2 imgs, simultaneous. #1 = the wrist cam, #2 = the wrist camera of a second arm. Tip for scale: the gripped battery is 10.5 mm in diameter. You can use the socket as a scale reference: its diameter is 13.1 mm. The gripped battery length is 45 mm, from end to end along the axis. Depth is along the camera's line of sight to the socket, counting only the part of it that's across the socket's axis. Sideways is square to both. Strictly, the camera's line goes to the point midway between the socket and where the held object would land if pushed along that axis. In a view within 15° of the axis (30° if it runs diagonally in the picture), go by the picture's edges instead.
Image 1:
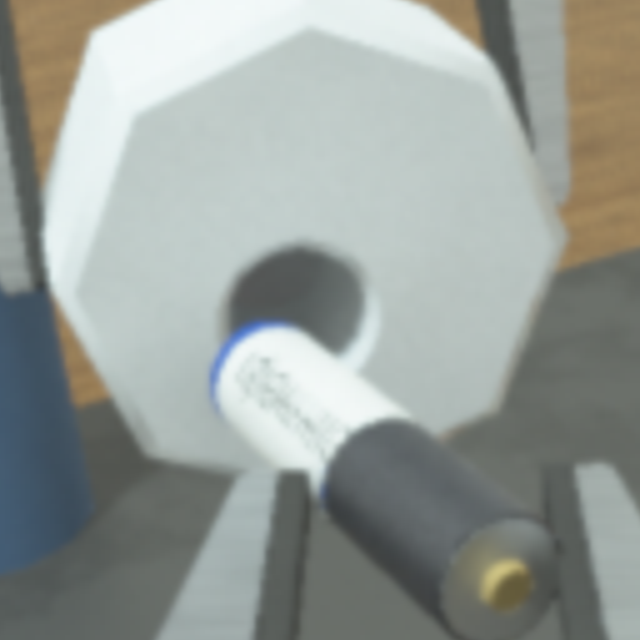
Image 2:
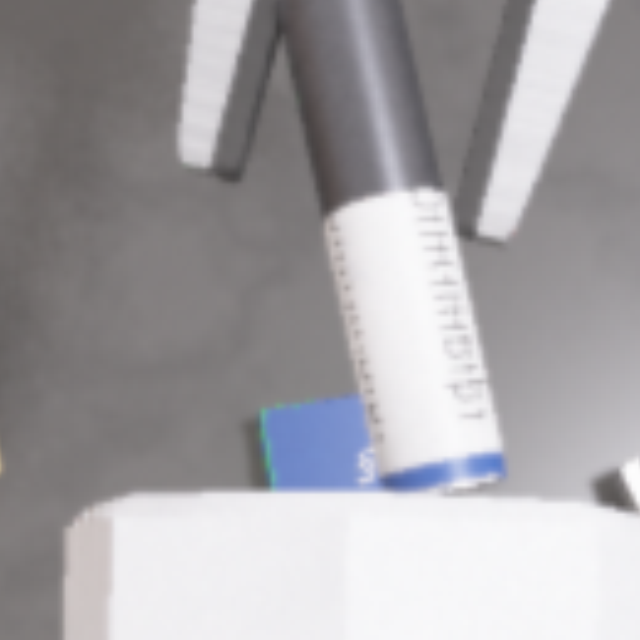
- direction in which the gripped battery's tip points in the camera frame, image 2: [0.21, 0.98, -0.05]
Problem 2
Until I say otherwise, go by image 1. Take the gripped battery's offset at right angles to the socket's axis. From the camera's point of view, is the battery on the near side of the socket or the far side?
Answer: The far side.
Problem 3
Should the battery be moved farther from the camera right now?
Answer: No
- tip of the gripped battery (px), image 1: x=262, y=375
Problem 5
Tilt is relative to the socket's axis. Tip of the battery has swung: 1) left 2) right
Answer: 1
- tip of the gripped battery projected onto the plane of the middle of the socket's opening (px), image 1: x=258, y=366
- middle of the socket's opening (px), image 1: x=299, y=319
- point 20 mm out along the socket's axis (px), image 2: x=402, y=274
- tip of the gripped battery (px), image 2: x=446, y=493
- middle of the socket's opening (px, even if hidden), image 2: x=396, y=517
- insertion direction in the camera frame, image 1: [-0.22, -0.34, 0.92]
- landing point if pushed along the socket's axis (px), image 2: x=446, y=521
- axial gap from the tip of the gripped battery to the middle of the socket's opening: 2.3 mm
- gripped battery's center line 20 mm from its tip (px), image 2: x=395, y=262
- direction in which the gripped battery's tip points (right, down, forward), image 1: [-0.44, -0.30, 0.85]
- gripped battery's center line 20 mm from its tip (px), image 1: x=356, y=457
